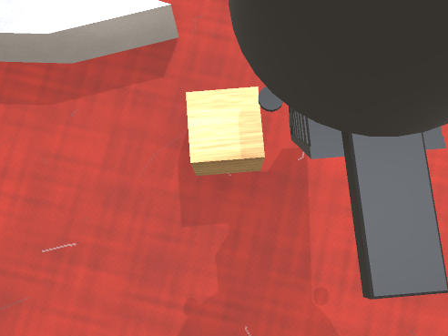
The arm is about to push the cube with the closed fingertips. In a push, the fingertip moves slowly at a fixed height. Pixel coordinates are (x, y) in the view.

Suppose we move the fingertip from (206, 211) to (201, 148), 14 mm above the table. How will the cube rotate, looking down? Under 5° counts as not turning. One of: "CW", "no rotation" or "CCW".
CW
